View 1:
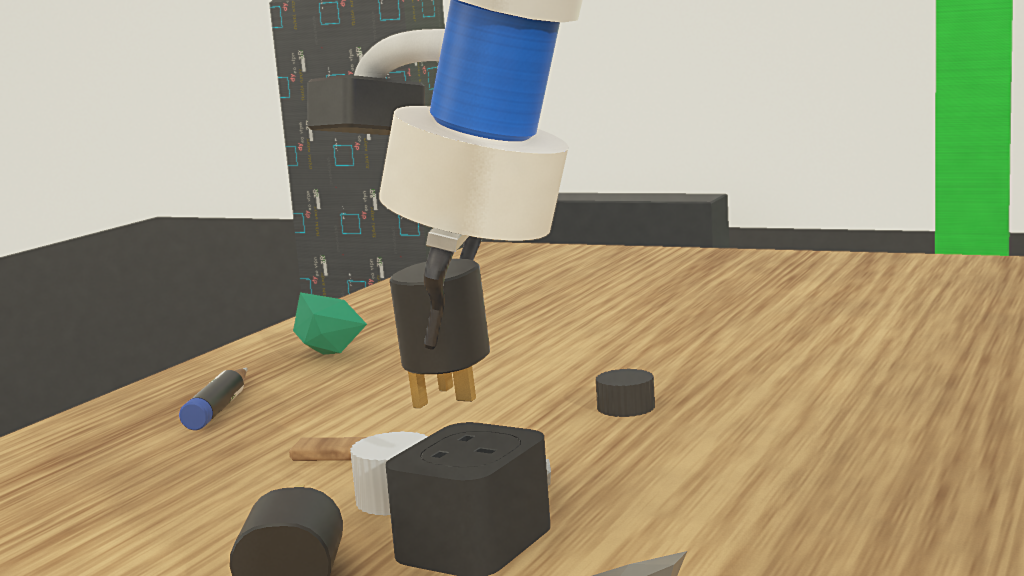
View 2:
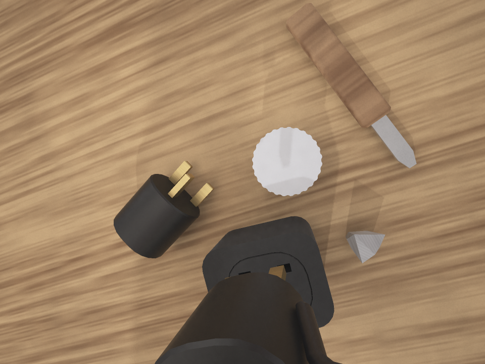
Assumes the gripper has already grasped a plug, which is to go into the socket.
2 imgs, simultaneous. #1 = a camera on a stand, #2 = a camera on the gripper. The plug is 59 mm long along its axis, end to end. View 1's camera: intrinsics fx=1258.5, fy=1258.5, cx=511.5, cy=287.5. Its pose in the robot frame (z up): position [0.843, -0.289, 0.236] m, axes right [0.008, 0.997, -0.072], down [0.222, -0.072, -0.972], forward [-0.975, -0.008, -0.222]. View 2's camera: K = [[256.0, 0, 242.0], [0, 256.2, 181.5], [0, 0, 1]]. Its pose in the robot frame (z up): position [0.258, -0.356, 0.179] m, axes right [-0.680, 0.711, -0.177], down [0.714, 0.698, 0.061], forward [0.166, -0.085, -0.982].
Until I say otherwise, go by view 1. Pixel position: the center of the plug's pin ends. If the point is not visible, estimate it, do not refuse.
(451, 399)
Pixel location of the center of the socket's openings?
(471, 448)
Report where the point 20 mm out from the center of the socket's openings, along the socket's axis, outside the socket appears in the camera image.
(467, 405)
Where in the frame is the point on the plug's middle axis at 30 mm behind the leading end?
(443, 334)
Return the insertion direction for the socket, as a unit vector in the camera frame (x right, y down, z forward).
[0.07, 0.97, 0.22]
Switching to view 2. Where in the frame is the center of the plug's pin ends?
(261, 295)
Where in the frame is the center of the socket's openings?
(269, 289)
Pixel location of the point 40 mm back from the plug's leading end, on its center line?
(241, 358)
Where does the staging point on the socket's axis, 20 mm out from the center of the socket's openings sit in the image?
(265, 310)
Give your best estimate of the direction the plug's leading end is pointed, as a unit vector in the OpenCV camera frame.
[0.22, -0.05, 0.97]
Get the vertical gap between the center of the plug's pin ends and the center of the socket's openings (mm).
22.1 mm
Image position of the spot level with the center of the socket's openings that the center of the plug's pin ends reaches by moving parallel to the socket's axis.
(265, 275)
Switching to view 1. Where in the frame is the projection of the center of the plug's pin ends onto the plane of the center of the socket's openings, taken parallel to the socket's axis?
(455, 446)
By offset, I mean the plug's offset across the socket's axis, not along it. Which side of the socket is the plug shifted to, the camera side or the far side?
The far side, 4.7 mm.
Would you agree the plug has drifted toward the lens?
No
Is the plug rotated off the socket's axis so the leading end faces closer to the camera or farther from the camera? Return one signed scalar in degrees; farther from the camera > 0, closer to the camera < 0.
1
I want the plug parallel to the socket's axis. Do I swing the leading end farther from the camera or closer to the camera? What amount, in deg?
closer, 1°
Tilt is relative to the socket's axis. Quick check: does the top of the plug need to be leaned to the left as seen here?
No.
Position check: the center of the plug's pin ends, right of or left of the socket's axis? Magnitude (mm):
left, 6.6 mm
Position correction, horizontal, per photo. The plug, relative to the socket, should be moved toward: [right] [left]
Right
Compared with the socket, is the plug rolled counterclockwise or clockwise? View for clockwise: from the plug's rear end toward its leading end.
counterclockwise
